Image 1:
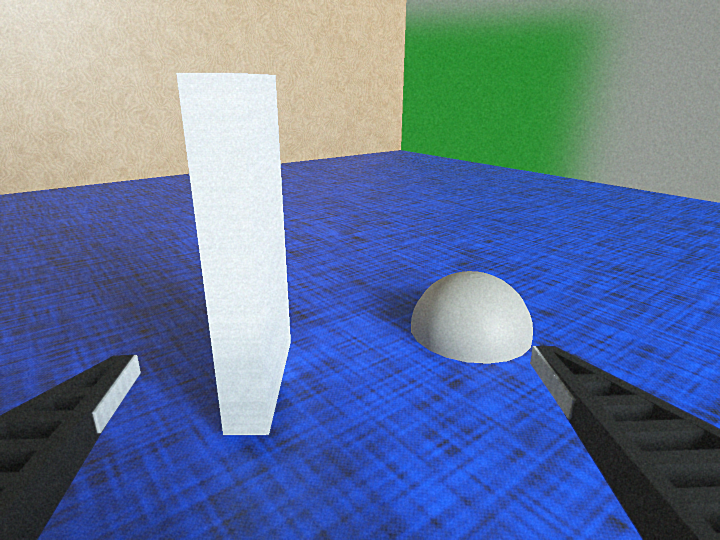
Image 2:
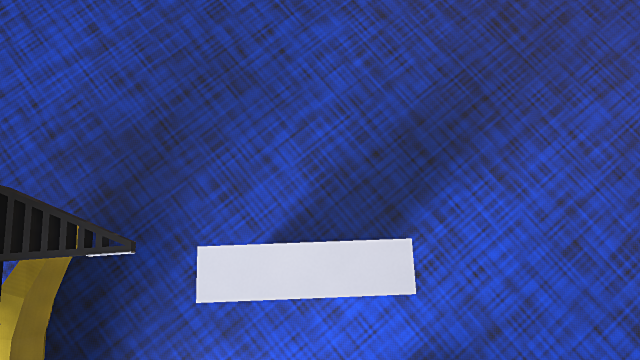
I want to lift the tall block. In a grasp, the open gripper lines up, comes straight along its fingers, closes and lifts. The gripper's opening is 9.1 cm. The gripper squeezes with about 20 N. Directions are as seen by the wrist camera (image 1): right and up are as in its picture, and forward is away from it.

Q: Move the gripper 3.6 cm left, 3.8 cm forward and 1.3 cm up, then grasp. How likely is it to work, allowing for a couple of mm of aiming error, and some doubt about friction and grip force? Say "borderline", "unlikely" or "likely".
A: unlikely

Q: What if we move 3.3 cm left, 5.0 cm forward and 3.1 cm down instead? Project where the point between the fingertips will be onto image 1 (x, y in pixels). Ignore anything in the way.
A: (247, 422)

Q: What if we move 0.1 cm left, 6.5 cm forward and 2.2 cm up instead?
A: (345, 267)

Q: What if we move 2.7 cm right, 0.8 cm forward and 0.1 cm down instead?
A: (448, 357)

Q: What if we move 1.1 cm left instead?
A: (293, 359)

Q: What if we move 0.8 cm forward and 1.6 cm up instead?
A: (340, 290)

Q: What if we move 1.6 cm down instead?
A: (338, 428)

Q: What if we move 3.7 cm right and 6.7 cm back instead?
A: (710, 495)

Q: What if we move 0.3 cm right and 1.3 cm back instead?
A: (350, 370)
